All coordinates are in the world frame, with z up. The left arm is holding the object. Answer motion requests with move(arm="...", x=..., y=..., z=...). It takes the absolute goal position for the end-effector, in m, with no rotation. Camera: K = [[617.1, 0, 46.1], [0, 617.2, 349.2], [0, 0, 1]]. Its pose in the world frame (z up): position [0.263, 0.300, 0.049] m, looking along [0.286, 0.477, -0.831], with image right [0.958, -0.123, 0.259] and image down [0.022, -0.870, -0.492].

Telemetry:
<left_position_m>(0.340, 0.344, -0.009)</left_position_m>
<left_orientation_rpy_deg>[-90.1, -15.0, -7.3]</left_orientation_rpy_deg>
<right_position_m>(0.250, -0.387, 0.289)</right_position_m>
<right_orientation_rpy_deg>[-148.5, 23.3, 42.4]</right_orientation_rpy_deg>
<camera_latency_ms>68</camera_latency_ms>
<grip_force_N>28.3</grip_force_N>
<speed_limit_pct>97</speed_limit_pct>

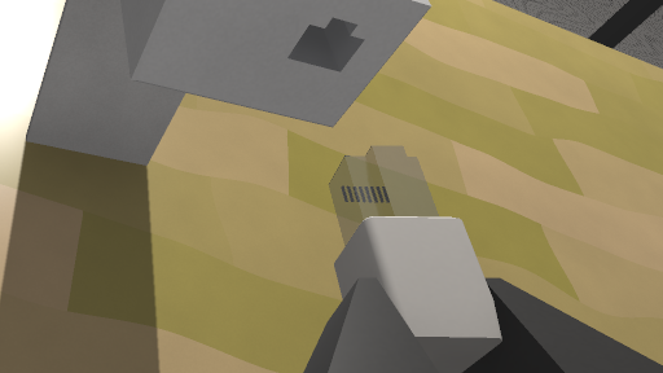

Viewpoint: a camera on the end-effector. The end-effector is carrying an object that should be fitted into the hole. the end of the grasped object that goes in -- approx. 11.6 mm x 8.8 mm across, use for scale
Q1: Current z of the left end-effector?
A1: -0.009 m

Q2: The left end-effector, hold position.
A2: move(arm="left", x=0.340, y=0.344, z=-0.009)

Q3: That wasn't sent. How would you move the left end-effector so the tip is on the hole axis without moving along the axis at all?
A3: move(arm="left", x=0.340, y=0.344, z=-0.008)
